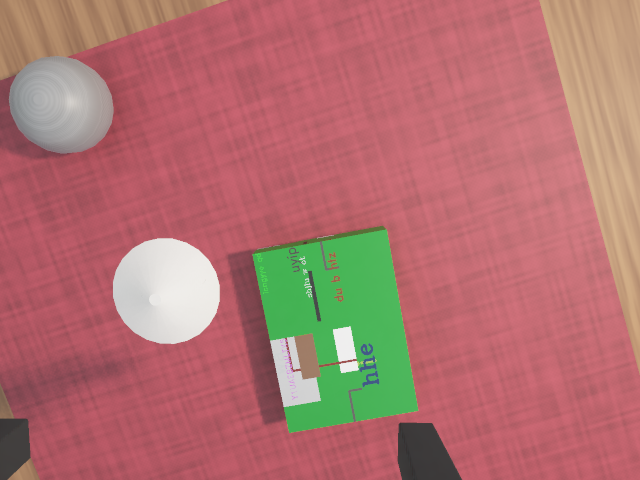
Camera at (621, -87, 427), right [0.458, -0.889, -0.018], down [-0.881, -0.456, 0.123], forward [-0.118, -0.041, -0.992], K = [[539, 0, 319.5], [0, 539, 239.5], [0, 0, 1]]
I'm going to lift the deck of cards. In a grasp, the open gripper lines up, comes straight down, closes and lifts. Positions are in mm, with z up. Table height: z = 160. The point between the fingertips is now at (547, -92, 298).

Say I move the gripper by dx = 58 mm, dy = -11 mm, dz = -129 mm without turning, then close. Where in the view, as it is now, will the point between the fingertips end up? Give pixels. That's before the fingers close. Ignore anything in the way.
(342, 216)

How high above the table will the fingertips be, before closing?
9 mm

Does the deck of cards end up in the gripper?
No.

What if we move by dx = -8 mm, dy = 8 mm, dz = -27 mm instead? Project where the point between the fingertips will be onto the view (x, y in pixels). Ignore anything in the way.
(196, 405)

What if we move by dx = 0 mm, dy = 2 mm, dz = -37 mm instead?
(231, 380)

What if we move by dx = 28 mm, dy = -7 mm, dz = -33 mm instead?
(295, 323)

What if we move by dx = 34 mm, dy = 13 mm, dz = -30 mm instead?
(243, 276)
